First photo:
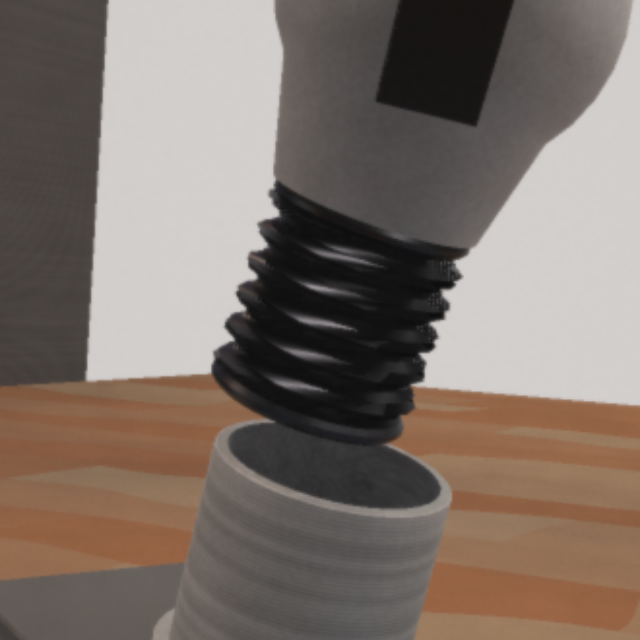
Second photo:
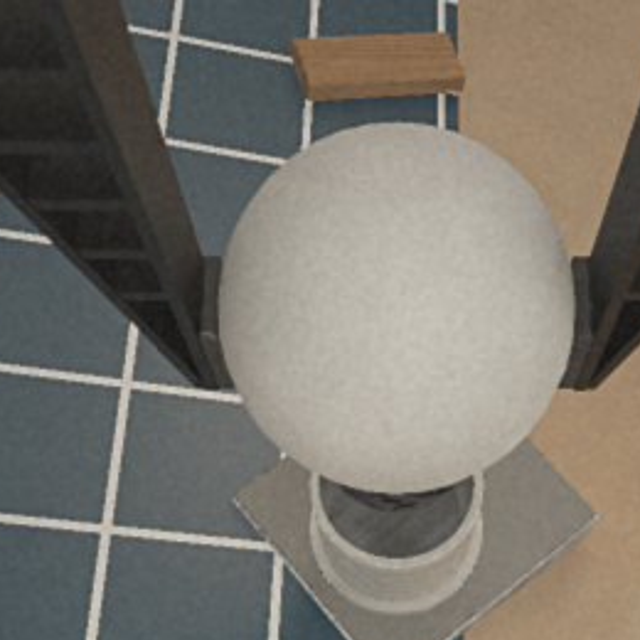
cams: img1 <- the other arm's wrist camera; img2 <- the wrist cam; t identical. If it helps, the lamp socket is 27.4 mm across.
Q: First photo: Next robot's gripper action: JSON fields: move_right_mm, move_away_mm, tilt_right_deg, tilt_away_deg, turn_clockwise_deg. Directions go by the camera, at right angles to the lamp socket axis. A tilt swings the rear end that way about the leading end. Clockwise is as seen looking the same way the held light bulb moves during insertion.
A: {"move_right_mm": 5.3, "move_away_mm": 0.5, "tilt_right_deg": -6, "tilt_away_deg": -1, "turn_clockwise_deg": 0}
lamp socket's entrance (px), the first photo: [334, 463]
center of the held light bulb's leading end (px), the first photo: [305, 403]
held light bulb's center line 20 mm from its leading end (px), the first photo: [359, 253]
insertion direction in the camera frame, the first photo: [-0.24, 0.95, 0.20]
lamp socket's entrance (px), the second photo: [396, 483]
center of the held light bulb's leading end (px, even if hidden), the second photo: [395, 440]
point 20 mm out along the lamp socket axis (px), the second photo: [396, 441]
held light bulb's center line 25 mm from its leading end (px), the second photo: [395, 392]
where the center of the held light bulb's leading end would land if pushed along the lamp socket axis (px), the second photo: [395, 454]
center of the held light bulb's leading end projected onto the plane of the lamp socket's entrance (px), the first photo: [293, 454]
